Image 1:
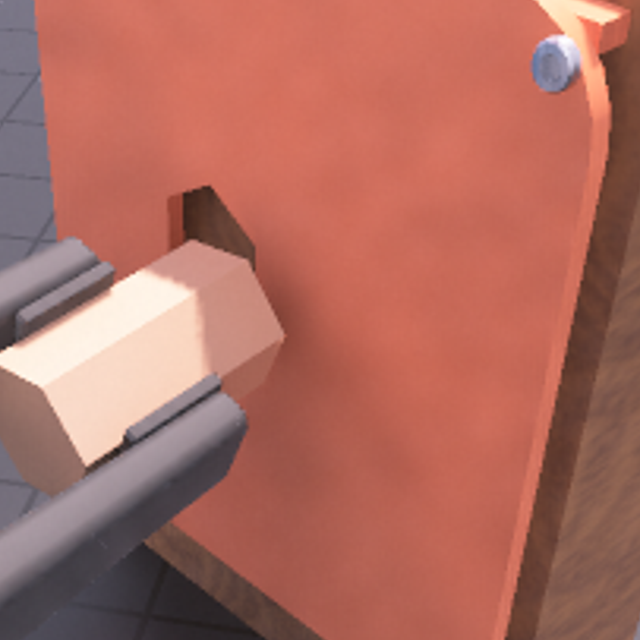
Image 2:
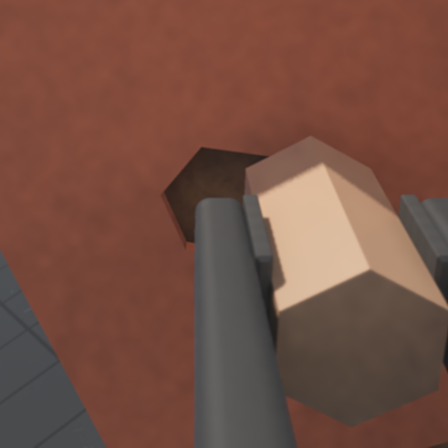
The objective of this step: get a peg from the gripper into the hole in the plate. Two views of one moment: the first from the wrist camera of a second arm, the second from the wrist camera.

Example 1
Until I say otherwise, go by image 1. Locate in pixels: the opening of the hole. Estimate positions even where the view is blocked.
(210,256)

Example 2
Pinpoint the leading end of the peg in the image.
(228,312)

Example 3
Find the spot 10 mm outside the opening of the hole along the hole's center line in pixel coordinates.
(155,281)

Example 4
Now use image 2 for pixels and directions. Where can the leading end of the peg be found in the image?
(305,200)

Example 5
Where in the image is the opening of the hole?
(226,204)

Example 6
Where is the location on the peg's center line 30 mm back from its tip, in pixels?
(351,327)

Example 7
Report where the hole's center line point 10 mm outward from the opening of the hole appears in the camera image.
(226,234)

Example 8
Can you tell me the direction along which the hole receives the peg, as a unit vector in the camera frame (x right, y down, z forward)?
[0.08, -0.33, 0.94]

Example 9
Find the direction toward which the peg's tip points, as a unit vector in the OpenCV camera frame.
[0.00, -0.37, 0.93]

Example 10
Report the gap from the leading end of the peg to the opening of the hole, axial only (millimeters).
7.6 mm

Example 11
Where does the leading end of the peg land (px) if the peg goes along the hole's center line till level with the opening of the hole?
(301,179)

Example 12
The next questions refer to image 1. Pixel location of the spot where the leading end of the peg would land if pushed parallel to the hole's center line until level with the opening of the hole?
(270,291)

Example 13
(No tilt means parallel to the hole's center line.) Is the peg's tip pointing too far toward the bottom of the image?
No

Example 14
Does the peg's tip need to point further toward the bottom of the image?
Yes

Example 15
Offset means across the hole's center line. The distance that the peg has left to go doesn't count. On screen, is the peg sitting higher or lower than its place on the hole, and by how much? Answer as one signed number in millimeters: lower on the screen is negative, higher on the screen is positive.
-7.8 mm

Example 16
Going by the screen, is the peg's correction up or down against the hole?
The correction is up on the screen.

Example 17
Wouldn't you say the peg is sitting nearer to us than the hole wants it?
Yes

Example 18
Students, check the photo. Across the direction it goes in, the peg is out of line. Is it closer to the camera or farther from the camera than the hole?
Closer

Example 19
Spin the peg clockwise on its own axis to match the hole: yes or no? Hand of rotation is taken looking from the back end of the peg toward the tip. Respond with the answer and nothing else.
no

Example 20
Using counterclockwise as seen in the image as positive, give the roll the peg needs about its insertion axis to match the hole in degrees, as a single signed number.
23

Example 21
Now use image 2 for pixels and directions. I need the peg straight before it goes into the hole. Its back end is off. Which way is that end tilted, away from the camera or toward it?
Away from the camera.

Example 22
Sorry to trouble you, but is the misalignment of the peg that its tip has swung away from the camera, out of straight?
No
